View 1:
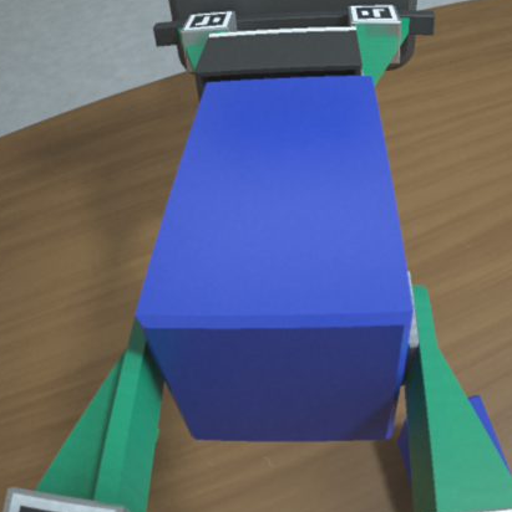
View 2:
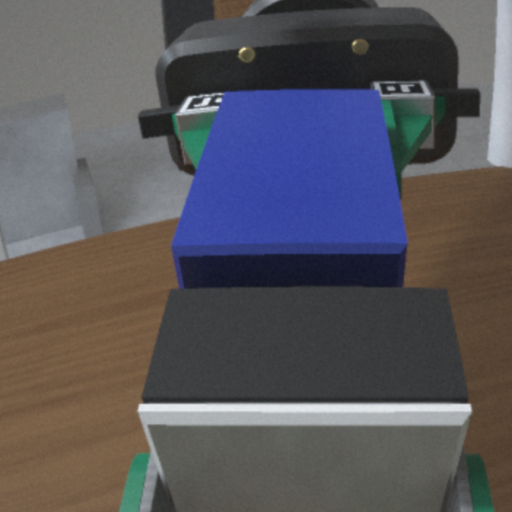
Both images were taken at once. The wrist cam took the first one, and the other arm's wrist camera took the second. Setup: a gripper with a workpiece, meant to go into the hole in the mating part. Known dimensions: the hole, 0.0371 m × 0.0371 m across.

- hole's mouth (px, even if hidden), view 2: [310, 380]
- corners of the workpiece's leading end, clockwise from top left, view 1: [213, 84], [365, 78], [363, 196], [232, 200]
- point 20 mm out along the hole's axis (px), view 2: [312, 302]
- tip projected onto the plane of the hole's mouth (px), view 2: [290, 368]
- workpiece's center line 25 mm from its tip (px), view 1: [290, 211]
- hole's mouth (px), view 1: [282, 137]

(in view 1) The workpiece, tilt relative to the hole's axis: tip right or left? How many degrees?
0°

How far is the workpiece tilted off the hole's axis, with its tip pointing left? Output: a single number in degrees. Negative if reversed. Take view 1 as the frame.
0
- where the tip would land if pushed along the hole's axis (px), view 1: [294, 126]

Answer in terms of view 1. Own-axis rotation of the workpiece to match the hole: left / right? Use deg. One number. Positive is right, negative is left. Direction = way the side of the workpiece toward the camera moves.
0
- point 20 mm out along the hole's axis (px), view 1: [278, 185]

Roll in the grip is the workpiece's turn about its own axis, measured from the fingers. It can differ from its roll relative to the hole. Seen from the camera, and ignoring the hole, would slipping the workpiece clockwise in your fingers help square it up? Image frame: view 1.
Yes
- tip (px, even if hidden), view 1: [293, 143]
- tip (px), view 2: [292, 335]
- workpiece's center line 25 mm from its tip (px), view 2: [297, 250]

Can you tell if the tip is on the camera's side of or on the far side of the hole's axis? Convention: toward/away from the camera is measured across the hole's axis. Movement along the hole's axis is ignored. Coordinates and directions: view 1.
camera's side

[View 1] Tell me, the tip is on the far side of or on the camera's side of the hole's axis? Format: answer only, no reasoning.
camera's side

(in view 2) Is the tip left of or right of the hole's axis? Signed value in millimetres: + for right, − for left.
-3.4
